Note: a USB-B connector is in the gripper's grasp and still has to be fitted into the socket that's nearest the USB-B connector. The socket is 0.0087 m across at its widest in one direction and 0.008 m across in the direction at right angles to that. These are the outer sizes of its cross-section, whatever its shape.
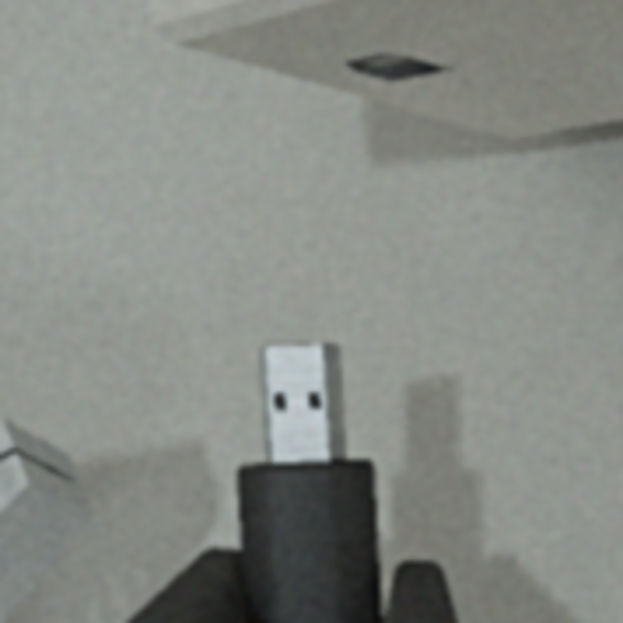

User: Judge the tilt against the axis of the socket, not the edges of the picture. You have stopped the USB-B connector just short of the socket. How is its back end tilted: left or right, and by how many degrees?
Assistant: Right, 5°
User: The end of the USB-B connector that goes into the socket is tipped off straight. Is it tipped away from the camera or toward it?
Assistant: toward
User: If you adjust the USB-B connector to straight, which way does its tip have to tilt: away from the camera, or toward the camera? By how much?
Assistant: Away from the camera, 4 degrees
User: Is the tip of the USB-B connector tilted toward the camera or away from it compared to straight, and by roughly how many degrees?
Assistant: Toward the camera, 4°
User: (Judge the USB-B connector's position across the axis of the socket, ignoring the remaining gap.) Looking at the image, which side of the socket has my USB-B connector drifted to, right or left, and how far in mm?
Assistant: Left, 9 mm
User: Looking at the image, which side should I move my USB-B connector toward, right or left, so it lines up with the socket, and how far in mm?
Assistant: Right, 9 mm
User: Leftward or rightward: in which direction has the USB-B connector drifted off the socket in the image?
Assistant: Leftward
